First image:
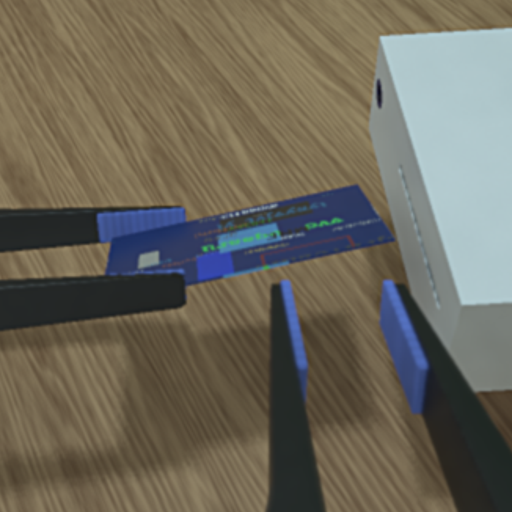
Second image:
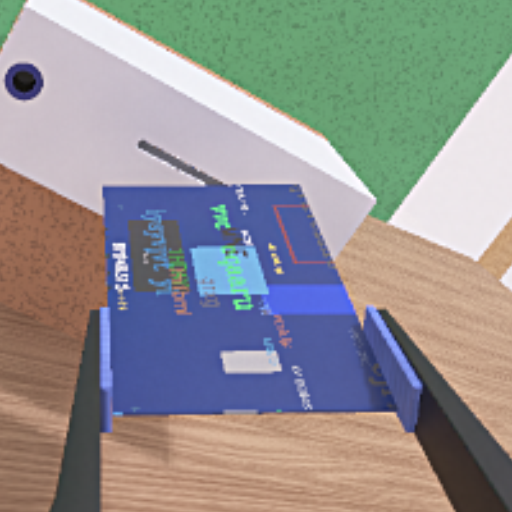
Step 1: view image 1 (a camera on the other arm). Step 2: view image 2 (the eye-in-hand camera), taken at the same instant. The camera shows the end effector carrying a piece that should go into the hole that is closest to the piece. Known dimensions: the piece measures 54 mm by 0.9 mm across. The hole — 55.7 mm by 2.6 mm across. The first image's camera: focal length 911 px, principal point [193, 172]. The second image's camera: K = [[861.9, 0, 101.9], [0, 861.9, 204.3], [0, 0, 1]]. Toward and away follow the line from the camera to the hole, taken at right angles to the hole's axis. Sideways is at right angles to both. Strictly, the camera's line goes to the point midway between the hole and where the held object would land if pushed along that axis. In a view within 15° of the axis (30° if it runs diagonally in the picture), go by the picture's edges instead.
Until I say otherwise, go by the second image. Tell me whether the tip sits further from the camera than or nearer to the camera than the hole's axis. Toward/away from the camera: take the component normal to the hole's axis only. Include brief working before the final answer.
The second image: tip at [201, 186], hole at [222, 188]
The first image: tip at [375, 209], hole at [418, 230]
Let g be the gap along the axis, d the offset away from the second image's camera, and s the offset to the right in the second image
s ≈ -5.4 mm
In the second image it looks -2.6 mm out along the axis: 0.38 g + 0.92 d + 0.03 s = -2.6
In the first image it looks 12.4 mm out along the axis: 0.97 g - 0.23 s = 12.4
Solving: g = 11.5 mm, d = -7.4 mm
Answer: Nearer
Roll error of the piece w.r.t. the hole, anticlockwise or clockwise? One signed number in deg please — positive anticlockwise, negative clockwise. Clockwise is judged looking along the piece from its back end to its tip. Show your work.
Across its tip, its midline runs from [107, 187] to [294, 185]
Matched to the hole, that would run from [120, 146] to [277, 224]
So it's rolled about 29° anticlockwise
Answer: +29
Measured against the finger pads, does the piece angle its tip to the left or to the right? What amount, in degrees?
Left, 1 degree
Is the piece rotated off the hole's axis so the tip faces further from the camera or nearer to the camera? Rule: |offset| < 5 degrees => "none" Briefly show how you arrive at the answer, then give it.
Tip at [201, 186]
50 mm back along its center line: [227, 297]
If it were straight, that would be at [228, 266]
The difference has a component of 30.6 px further from the camera
At about 4.0 px/mm, that's 30.6 / 4.0 = 7.6 mm
Its back end leans asin(7.6 / 50) = 9° that way, so its tip points nearer to the camera
Answer: Nearer
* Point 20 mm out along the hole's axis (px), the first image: [352, 234]
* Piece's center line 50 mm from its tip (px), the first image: [217, 244]
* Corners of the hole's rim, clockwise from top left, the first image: [400, 163], [439, 302], [438, 307], [399, 169]
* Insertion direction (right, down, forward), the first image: [1.00, -0.06, 0.00]
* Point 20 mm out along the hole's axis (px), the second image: [233, 214]
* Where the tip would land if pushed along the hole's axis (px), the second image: [196, 172]
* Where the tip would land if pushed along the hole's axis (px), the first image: [411, 207]
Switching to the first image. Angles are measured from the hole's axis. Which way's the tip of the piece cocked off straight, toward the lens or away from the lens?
Toward
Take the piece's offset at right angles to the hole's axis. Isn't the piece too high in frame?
Yes
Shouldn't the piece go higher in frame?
No
